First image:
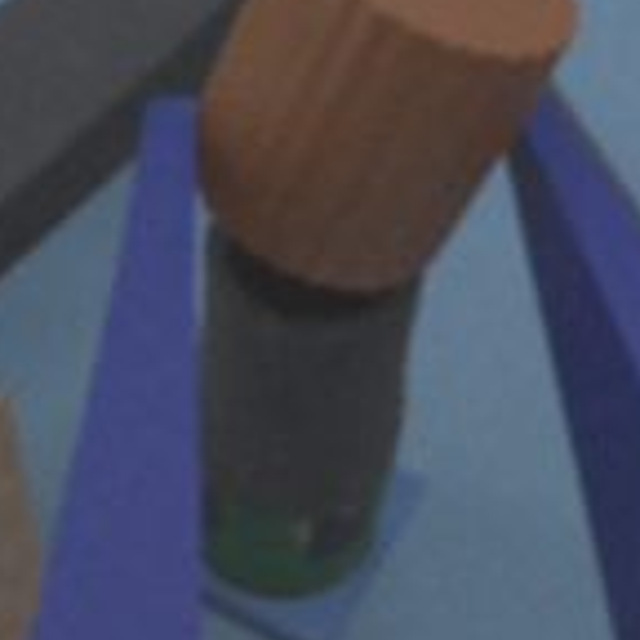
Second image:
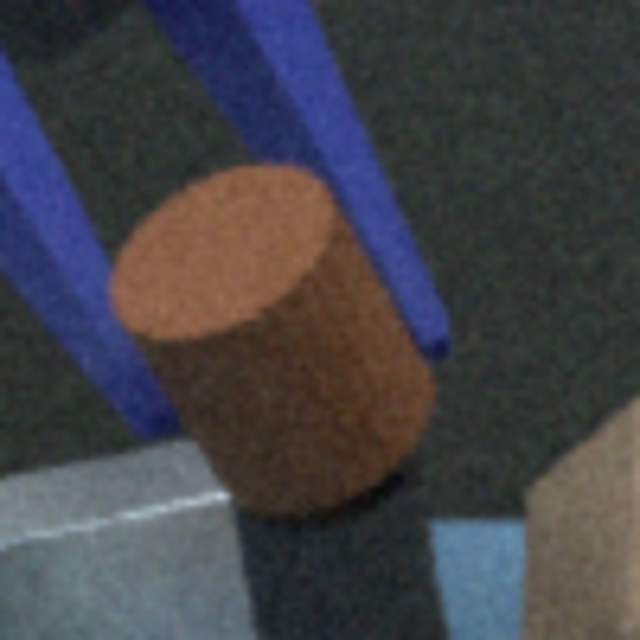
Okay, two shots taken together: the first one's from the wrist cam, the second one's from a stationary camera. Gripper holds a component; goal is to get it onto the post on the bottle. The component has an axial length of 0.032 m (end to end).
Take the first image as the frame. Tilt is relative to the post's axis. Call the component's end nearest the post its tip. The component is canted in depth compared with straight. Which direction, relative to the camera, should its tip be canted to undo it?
Away from the camera
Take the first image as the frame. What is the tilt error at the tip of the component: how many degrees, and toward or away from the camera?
12° toward the camera
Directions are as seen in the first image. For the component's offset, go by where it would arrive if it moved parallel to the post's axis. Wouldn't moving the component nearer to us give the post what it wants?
Yes
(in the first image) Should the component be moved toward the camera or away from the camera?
toward the camera
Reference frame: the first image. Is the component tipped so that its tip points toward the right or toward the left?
Its tip points toward the left.
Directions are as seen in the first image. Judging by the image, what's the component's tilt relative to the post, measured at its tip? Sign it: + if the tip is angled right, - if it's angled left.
-18°
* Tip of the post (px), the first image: (316, 245)
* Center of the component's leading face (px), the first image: (316, 184)
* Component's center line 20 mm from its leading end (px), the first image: (392, 45)
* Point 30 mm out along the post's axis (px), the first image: (337, 61)
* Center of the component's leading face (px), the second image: (324, 428)
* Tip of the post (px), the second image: (326, 483)
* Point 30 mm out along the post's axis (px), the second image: (291, 272)
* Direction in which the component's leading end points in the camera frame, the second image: [0.34, 0.57, 0.75]
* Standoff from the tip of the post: 0.0088 m
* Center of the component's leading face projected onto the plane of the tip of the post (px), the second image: (334, 488)
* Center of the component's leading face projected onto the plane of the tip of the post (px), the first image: (311, 232)
